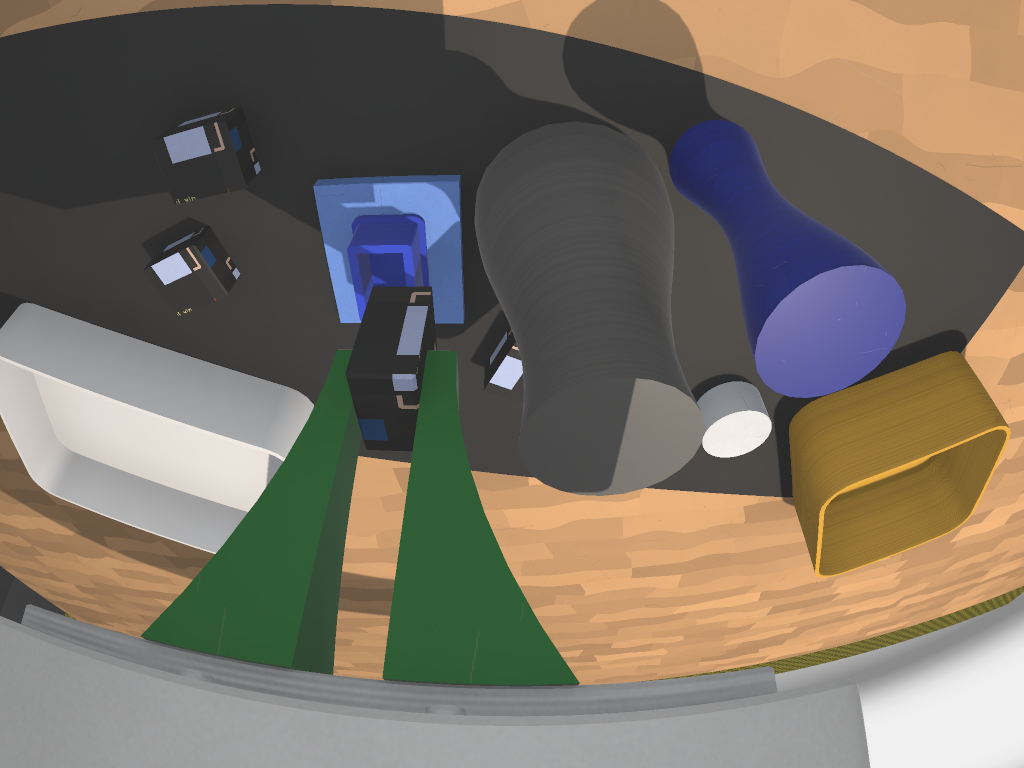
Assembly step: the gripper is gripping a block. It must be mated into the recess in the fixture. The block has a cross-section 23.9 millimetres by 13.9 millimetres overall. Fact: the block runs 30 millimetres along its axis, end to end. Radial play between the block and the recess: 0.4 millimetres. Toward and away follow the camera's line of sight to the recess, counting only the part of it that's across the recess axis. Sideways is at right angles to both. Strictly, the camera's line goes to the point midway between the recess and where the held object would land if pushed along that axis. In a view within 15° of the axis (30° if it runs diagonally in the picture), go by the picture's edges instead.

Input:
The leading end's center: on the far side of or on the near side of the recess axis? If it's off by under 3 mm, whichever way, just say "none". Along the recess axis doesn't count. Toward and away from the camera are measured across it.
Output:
near side

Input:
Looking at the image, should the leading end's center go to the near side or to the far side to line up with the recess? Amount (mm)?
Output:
far side, 20.0 mm

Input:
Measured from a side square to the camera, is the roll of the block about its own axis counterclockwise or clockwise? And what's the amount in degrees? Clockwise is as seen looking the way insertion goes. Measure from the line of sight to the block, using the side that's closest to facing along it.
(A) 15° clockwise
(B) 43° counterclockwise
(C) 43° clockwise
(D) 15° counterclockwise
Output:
D
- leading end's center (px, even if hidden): [407, 324]
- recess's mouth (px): [383, 285]
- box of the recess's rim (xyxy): [356, 253, 409, 315]
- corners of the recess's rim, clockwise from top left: [356, 253], [402, 253], [409, 315], [367, 315]
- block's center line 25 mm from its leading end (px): [391, 400]
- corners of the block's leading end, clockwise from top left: [376, 287], [429, 287], [435, 359], [388, 358]
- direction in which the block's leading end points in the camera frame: [0.00, -0.71, 0.70]
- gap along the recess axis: 39.0 mm
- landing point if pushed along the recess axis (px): [426, 242]
